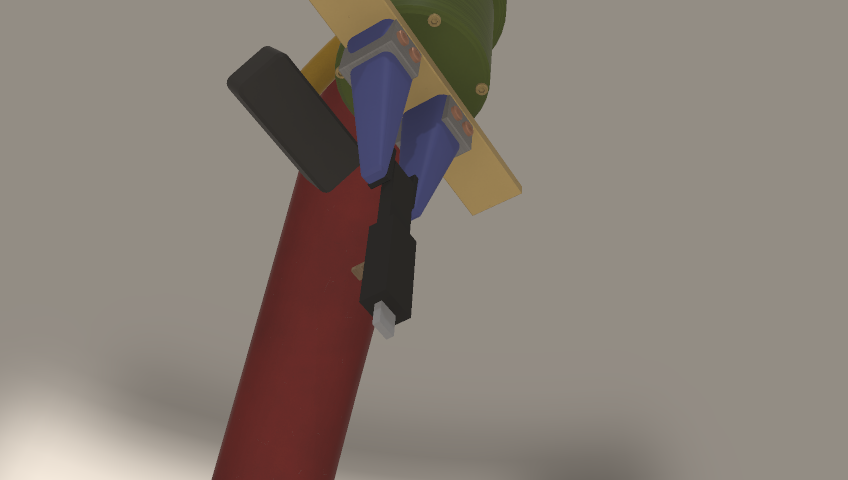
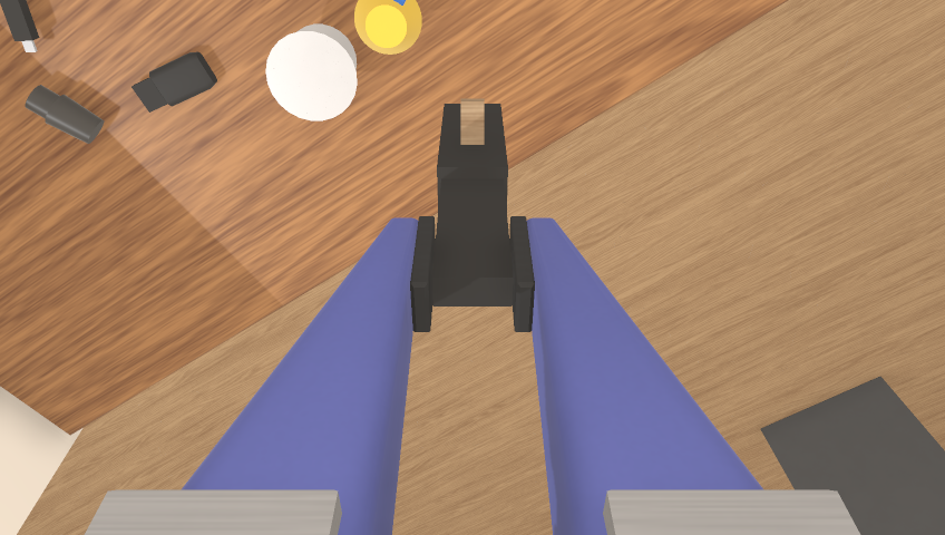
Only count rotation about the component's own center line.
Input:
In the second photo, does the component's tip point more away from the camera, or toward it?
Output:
Away
